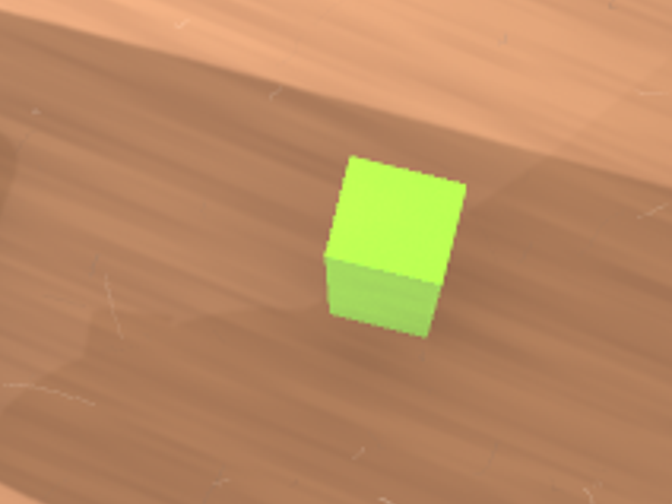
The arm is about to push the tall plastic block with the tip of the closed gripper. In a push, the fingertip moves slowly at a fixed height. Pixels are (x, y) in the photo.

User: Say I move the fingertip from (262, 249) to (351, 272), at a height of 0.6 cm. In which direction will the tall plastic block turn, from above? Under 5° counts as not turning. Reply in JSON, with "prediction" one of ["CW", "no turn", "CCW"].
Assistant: {"prediction": "no turn"}
